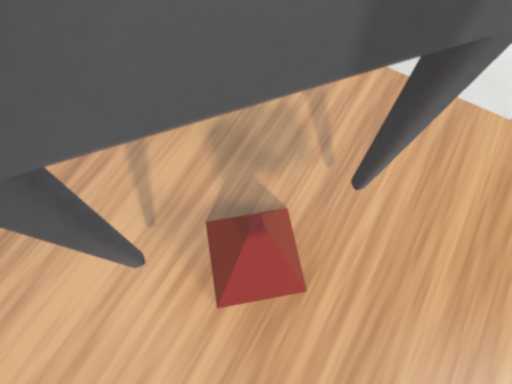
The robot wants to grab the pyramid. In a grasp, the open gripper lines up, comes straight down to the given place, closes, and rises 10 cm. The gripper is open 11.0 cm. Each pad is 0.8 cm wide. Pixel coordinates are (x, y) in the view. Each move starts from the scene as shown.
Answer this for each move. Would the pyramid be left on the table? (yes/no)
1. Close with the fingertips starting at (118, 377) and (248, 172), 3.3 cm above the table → yes
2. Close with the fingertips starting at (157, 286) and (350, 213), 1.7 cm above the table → no
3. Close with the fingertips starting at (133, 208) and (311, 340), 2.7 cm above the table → yes
